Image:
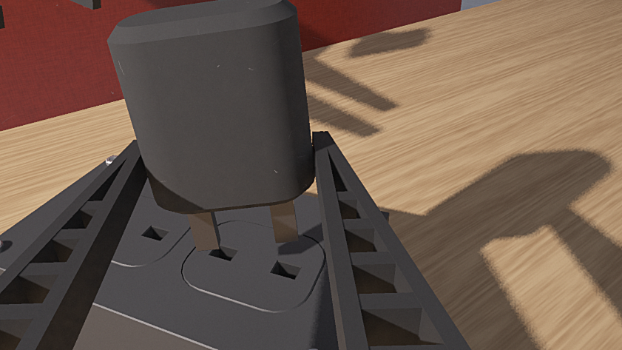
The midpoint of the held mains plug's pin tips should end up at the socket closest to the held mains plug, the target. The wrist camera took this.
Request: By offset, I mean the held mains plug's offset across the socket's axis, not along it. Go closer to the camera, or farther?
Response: Farther.
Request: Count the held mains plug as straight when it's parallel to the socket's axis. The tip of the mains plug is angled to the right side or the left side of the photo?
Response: It is angled to the right side.
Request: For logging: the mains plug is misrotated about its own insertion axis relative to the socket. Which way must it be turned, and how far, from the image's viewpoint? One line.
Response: clockwise 23.3 degrees
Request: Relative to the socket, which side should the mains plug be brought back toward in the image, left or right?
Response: Right
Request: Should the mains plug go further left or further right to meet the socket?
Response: right
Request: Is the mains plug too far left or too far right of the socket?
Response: left
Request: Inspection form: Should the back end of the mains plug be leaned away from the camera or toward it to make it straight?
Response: The back end should be leaned 2.8° toward the camera.
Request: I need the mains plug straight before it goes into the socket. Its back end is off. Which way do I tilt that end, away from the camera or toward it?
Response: Toward the camera.
